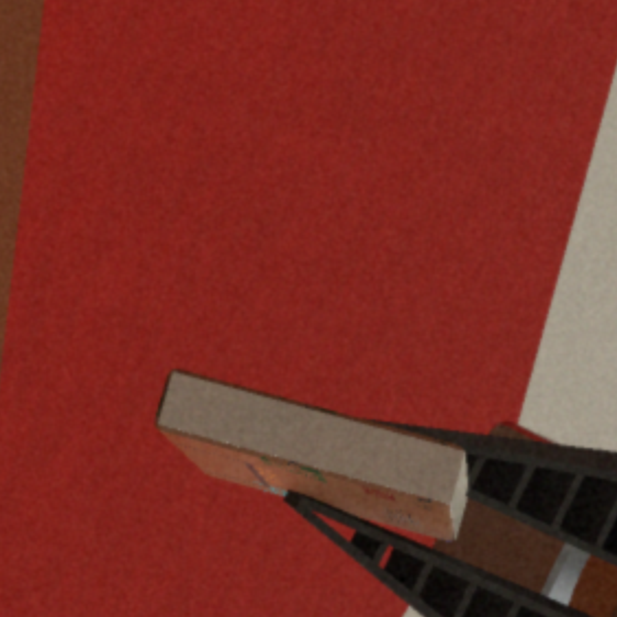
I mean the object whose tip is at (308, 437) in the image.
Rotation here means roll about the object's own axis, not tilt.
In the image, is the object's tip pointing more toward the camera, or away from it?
toward
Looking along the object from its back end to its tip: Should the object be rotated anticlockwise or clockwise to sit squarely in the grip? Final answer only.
anticlockwise
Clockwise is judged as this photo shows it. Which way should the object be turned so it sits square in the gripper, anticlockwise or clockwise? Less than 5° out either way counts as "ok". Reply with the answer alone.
clockwise
